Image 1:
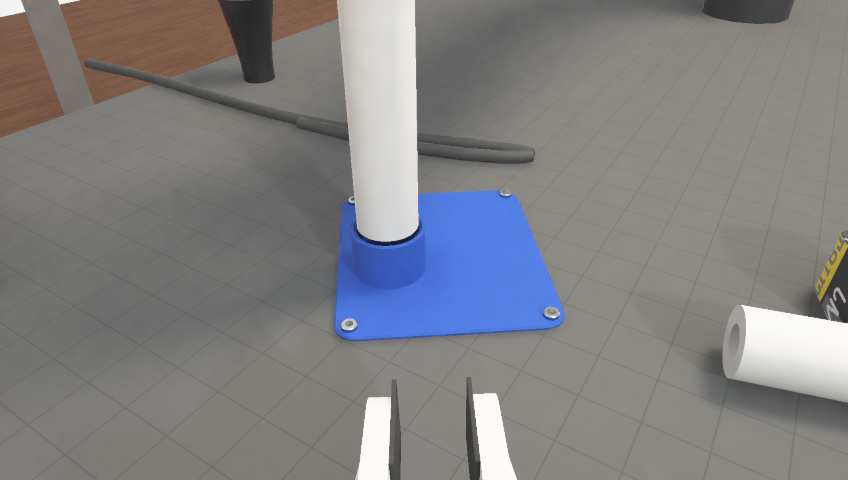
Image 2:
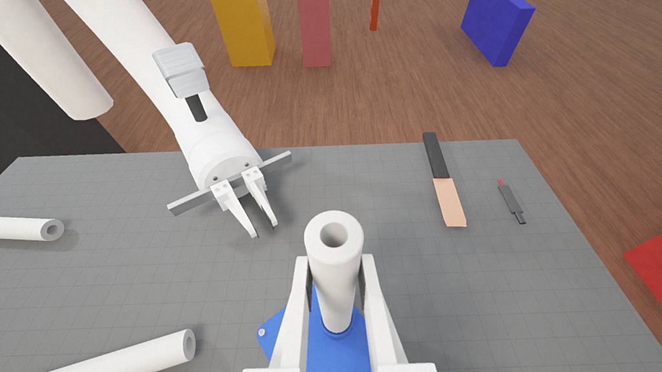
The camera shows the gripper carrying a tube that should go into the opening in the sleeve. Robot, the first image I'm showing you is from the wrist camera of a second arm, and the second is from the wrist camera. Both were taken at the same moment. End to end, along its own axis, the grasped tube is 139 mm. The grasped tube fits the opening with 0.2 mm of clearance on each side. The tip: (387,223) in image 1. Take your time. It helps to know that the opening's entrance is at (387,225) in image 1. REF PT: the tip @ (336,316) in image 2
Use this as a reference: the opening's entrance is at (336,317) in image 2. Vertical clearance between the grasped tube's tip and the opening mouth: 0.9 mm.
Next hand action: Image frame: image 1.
It's lined up and straight, so push it straight in.
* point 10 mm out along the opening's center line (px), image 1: (386,202)
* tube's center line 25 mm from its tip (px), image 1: (384,163)
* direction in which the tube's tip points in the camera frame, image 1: [0.01, 0.82, 0.57]
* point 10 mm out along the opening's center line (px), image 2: (336,314)
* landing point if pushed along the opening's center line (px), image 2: (336,317)
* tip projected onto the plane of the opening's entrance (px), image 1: (387,225)
